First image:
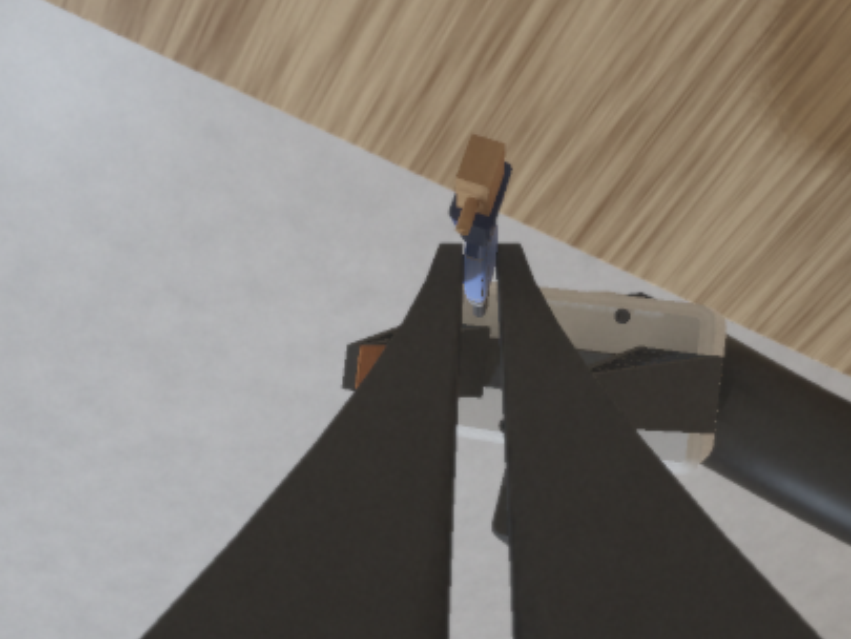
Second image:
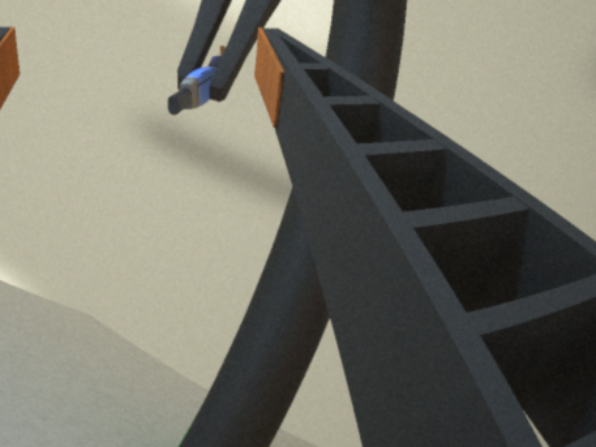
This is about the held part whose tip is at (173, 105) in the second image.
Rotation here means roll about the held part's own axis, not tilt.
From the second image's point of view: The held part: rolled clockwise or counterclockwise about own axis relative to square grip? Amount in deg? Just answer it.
18° counterclockwise
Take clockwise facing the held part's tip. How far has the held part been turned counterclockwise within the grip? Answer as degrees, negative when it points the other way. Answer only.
+18
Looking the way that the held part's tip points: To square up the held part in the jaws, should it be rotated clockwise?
No
